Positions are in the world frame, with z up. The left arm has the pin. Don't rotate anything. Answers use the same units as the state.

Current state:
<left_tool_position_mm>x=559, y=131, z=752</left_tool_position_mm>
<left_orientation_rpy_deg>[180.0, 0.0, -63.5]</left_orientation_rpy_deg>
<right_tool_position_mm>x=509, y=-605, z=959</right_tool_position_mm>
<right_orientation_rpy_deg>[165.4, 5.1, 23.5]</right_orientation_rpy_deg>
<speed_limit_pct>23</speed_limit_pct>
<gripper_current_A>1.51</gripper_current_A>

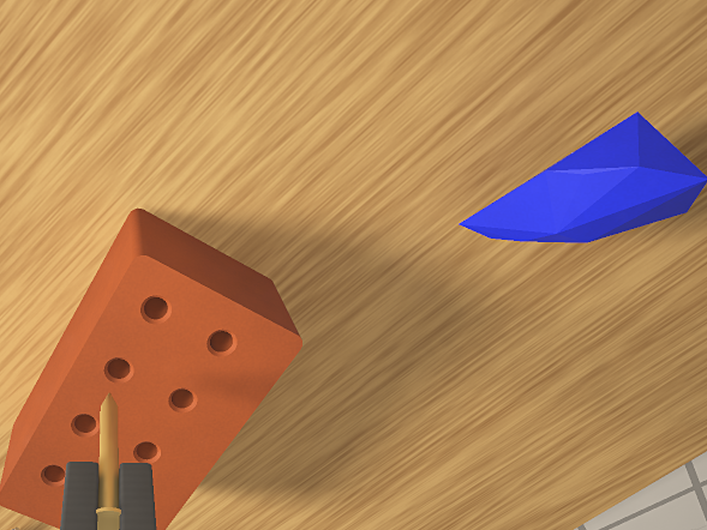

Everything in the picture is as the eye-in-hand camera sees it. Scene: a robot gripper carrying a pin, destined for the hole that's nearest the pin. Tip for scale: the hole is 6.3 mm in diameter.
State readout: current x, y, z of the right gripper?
x=509, y=-605, z=959
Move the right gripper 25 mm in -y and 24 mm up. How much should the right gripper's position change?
x=0, y=-25, z=24
